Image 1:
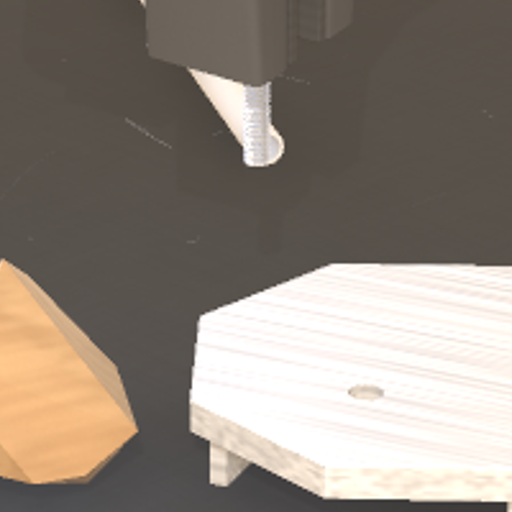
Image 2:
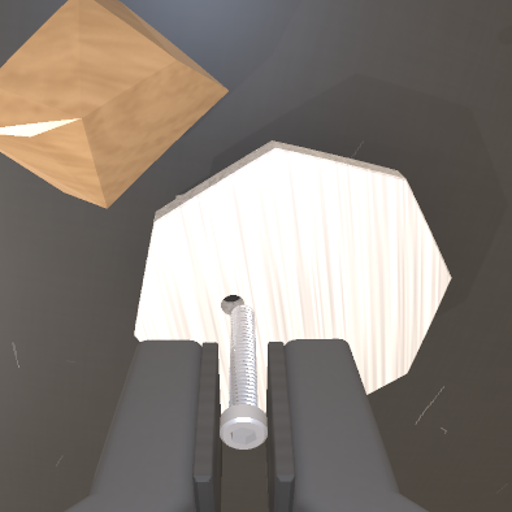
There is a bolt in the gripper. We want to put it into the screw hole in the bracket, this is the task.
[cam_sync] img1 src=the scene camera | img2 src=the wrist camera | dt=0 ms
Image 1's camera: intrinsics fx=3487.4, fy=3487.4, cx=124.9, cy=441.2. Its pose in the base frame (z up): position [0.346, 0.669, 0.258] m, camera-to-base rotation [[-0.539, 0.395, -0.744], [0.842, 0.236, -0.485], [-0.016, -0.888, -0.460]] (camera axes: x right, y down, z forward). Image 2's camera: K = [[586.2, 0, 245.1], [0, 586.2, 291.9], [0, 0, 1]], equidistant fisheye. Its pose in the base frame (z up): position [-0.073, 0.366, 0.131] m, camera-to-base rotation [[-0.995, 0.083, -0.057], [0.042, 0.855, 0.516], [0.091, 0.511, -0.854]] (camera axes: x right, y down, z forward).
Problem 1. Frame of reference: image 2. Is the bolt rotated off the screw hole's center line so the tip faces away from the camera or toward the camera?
toward
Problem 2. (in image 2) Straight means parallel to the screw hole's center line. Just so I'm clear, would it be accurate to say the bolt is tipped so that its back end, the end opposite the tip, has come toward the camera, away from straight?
No
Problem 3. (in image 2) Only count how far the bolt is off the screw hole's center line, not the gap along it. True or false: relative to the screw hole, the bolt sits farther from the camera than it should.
False
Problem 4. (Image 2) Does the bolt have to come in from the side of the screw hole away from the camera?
No
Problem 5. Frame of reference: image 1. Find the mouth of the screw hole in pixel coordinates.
[366, 392]
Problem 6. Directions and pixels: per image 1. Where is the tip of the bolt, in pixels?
[256, 161]
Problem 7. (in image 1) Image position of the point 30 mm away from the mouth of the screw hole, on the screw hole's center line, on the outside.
[369, 213]
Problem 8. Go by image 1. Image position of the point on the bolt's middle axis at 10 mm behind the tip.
[256, 102]
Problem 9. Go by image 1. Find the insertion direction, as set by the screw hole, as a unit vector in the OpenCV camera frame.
[0.02, 0.89, 0.46]
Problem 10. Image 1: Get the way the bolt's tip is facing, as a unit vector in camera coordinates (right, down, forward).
[0.02, 0.84, 0.55]
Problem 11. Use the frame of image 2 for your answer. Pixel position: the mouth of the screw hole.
[232, 305]
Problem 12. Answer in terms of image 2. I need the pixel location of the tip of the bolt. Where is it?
[242, 314]
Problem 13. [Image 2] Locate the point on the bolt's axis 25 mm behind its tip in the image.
[243, 427]
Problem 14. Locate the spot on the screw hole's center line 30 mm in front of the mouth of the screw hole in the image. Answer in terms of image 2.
[244, 389]
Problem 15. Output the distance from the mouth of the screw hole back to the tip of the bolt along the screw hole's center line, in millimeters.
34.2 mm
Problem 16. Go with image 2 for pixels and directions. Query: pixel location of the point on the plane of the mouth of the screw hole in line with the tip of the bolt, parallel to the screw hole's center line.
[228, 227]
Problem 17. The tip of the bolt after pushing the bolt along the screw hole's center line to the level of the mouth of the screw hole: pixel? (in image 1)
[256, 363]
